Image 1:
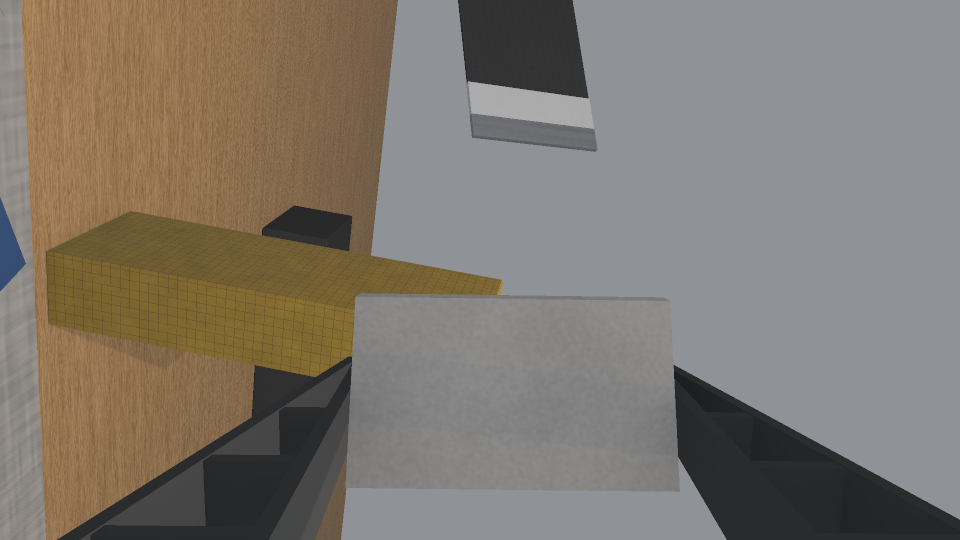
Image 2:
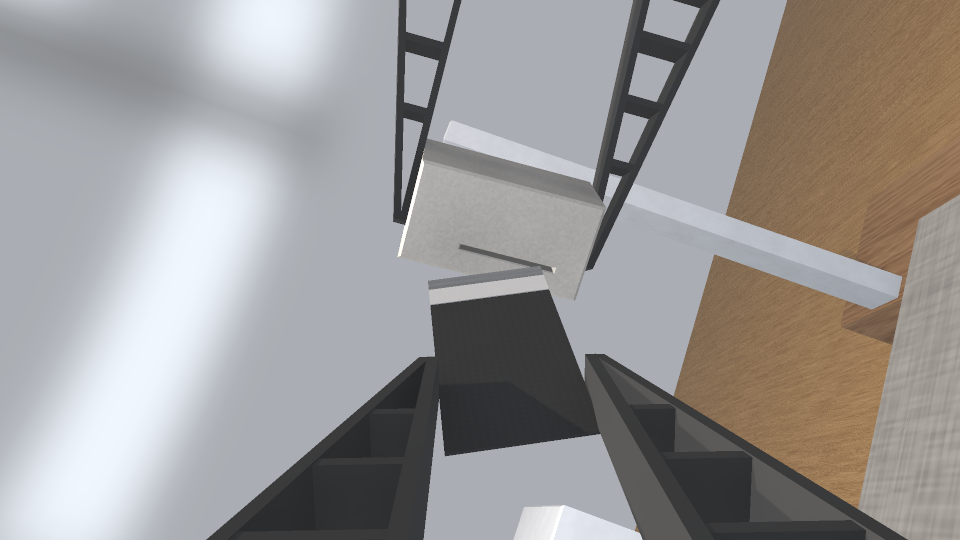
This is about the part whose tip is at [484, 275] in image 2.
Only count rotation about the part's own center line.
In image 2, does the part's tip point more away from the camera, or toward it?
Away

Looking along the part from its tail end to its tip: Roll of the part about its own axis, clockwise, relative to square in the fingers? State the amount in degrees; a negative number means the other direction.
-4.9

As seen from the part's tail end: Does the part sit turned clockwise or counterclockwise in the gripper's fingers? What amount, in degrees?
4.9° counterclockwise

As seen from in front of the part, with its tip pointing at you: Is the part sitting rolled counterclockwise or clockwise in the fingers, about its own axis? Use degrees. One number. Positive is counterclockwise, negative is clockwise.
-4.9

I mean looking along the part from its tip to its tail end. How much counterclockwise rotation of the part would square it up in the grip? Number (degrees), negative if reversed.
4.9
